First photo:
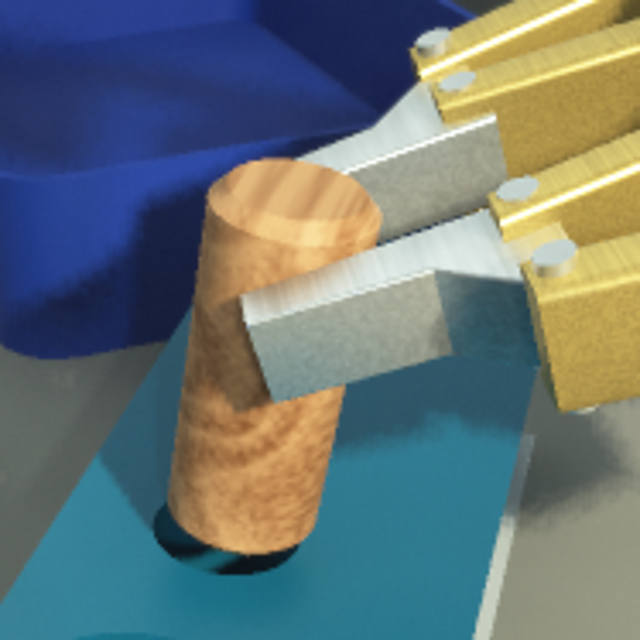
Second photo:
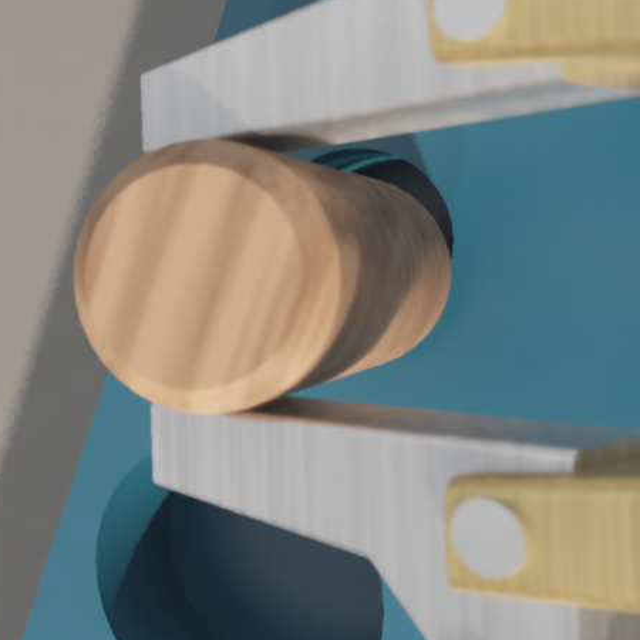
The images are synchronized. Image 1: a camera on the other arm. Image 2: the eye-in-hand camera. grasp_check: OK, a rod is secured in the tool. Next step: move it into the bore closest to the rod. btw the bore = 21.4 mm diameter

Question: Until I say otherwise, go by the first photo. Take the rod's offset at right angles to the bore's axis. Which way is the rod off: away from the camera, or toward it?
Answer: toward
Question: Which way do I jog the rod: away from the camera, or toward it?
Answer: away
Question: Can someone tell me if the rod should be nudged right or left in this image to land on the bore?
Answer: It should be nudged left.
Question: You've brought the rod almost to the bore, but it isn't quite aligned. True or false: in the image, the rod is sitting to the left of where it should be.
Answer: False
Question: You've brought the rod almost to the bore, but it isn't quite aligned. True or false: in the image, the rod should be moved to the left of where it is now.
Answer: True
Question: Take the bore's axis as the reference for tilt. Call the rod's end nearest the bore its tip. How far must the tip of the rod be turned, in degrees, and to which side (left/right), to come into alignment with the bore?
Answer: 3 degrees, right
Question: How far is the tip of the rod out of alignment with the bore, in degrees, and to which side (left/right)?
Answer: 3 degrees, left
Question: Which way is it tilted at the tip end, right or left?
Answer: left
